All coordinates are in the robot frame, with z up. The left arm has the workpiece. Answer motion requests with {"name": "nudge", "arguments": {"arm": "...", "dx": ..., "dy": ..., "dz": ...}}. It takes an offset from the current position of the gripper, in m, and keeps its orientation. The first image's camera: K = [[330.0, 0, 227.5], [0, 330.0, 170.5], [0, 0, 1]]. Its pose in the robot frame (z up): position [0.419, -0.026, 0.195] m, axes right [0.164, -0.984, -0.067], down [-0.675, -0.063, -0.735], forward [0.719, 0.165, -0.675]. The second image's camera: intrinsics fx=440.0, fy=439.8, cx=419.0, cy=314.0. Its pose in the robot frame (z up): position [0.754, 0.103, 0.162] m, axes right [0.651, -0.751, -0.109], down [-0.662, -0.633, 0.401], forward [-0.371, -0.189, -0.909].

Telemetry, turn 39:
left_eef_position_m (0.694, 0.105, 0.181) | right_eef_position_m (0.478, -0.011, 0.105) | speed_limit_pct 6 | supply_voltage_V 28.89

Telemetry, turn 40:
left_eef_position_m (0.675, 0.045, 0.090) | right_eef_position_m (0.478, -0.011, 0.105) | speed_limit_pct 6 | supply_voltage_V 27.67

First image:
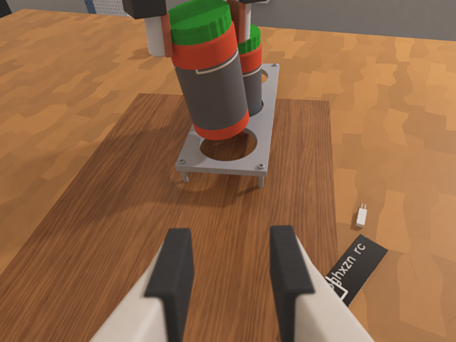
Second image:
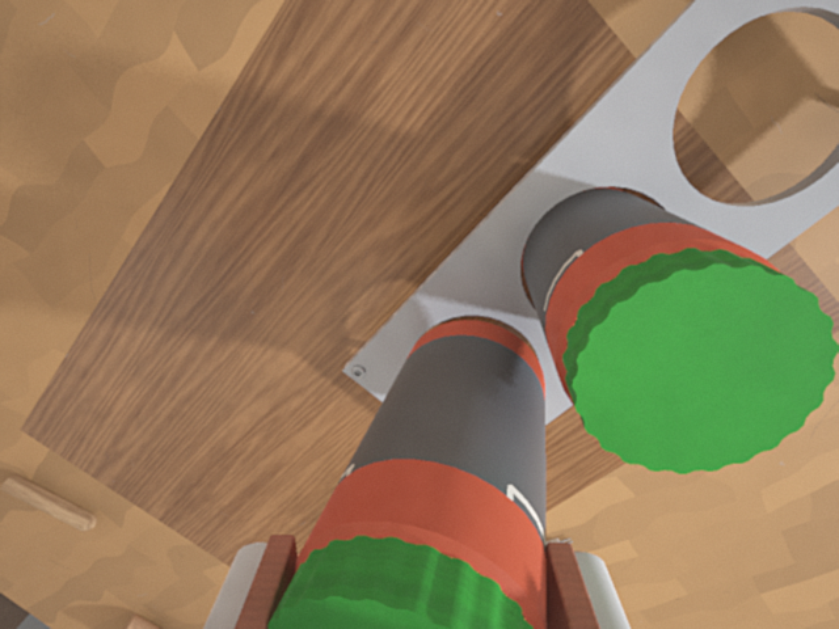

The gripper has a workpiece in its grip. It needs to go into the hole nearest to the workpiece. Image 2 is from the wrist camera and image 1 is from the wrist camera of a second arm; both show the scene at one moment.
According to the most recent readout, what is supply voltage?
27.67 V
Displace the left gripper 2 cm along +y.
{"name": "nudge", "arguments": {"arm": "left", "dx": 0.000, "dy": 0.020, "dz": 0.000}}
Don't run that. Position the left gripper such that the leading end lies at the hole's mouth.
{"name": "nudge", "arguments": {"arm": "left", "dx": -0.007, "dy": -0.006, "dz": -0.019}}
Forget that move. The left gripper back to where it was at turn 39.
{"name": "nudge", "arguments": {"arm": "left", "dx": 0.019, "dy": 0.060, "dz": 0.091}}
